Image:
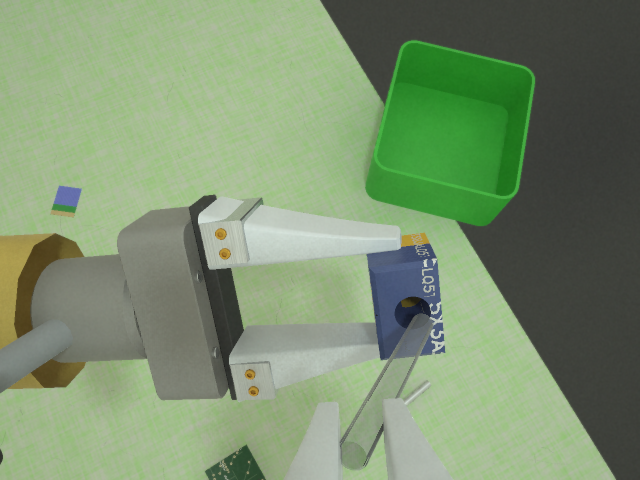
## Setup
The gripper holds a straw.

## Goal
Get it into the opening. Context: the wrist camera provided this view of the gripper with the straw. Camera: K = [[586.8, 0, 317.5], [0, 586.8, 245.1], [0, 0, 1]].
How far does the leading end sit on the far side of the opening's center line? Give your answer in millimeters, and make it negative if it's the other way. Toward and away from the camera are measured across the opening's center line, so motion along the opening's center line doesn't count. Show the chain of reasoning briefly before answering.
Leading end at [422, 323], opening at [412, 313]
Gap along the axis ≈ 3.5 mm
Pushed straight in, it lands at [421, 319]
Its miss has a component of 8.5 px to the far side
Scale that way ≈ 2.49 px/mm
Offset = 8.5 / 2.49 = 3.4 mm
Answer: 3.4
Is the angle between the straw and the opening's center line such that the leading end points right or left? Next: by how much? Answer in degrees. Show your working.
Leading end at [422, 323]
50 mm back along its center line: [389, 386]
If it were straight, that would be at [447, 405]
The difference has a component of 50.8 px left
At about 3.6 px/mm, that's 50.8 / 3.6 = 14.1 mm
Its back end leans asin(14.1 / 50) = 16° that way, so its leading end points right
Answer: 16° right
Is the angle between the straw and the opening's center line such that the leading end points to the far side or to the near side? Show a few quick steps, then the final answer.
Leading end at [422, 323]
50 mm back along its center line: [389, 386]
If it were straight, that would be at [447, 405]
The difference has a component of 27.4 px to the near side
At about 3.1 px/mm, that's 27.4 / 3.1 = 8.8 mm
Its back end leans asin(8.8 / 50) = 10° that way, so its leading end points to the far side
Answer: far side
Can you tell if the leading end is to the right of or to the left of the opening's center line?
right
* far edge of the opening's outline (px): [417, 328]
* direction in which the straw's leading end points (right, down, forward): [0.35, -0.23, 0.91]
